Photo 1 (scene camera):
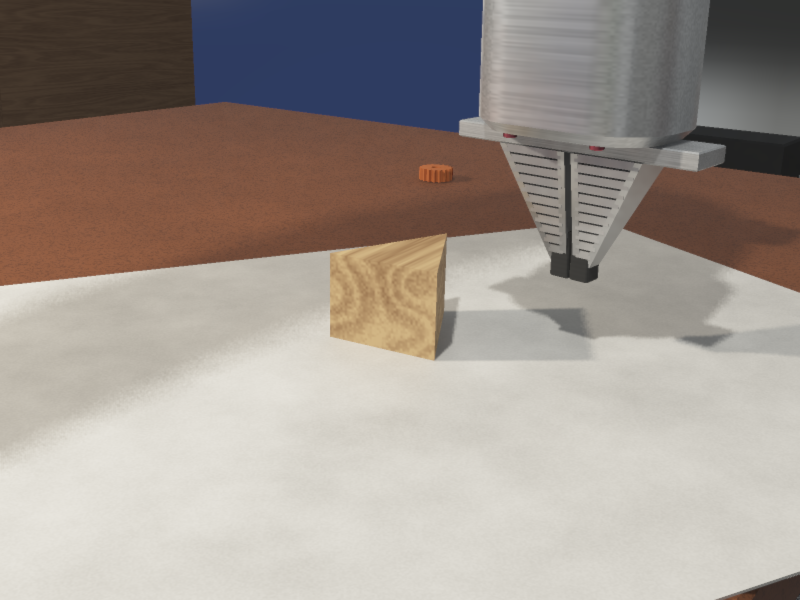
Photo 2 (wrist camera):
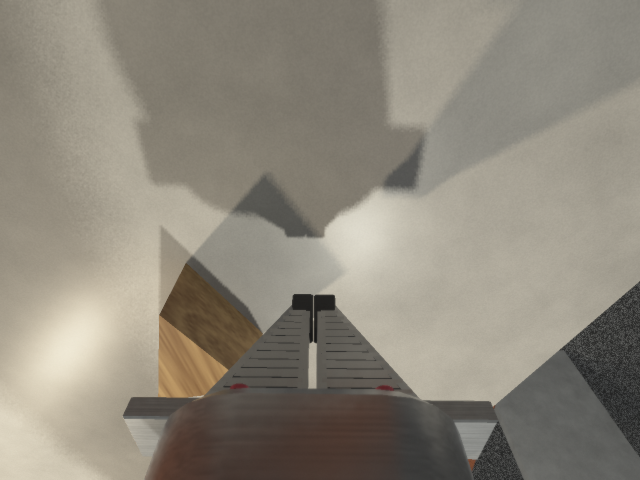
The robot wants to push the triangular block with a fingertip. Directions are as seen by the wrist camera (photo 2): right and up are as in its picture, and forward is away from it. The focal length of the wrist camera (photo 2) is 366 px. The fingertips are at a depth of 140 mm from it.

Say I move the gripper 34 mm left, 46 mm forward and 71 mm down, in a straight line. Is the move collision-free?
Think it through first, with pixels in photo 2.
Path of the gripper's tip: [313, 301] to [247, 425]
Height above the table: 27 mm to 27 mm
After 46 mm, a finger hits the triangular block at [252, 389].
Answer: No
